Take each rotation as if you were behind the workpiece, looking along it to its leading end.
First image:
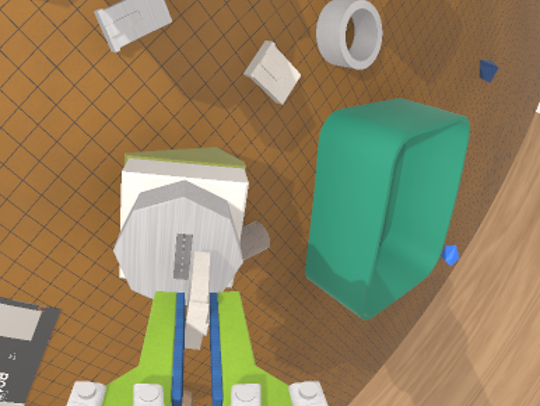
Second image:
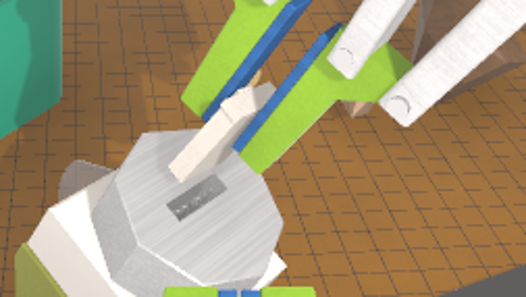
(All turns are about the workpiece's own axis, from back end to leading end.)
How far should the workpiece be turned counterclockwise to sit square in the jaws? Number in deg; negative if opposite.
7
